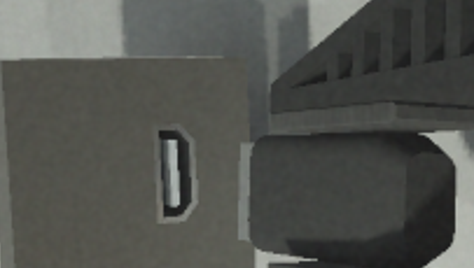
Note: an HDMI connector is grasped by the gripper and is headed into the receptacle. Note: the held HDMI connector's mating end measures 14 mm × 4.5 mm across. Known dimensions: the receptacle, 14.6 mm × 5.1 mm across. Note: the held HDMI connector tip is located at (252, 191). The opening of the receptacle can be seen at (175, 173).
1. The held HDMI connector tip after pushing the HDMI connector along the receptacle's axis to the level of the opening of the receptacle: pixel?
(177, 180)
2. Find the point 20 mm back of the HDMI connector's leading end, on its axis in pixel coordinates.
(317, 196)
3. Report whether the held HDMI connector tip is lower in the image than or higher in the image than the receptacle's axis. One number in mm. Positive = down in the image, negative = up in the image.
1.1
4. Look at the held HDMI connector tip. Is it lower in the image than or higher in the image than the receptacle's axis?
Lower
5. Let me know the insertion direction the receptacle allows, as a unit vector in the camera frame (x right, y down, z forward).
[-0.58, -0.06, 0.82]
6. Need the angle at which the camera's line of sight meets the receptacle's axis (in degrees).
20.6
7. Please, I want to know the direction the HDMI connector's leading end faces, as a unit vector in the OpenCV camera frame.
[-0.60, -0.03, 0.80]
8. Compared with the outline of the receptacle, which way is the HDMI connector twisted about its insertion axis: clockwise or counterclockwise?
It's twisted clockwise.
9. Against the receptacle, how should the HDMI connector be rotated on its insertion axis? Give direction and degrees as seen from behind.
Anticlockwise 5.6°
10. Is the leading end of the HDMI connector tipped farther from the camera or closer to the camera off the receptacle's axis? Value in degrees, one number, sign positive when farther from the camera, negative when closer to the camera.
-1.1
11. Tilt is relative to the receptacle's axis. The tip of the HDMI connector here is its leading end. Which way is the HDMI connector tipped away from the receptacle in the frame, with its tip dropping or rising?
dropping
